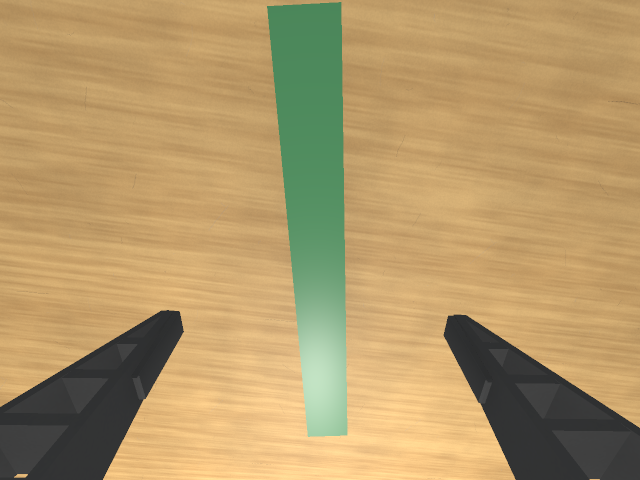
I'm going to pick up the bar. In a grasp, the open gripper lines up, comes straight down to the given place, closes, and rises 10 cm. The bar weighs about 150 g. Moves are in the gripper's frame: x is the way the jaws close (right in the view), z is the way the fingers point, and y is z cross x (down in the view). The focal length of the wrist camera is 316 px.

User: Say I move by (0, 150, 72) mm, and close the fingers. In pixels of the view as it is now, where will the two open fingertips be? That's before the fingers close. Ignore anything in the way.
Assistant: (252, 419) and (372, 421)

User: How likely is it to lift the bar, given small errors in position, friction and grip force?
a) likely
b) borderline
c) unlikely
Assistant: c

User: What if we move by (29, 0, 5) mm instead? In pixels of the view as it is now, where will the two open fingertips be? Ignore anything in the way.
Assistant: (271, 313) and (521, 316)

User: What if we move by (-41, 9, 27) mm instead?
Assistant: (113, 294) and (323, 298)

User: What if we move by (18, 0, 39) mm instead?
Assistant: (256, 265) and (453, 268)
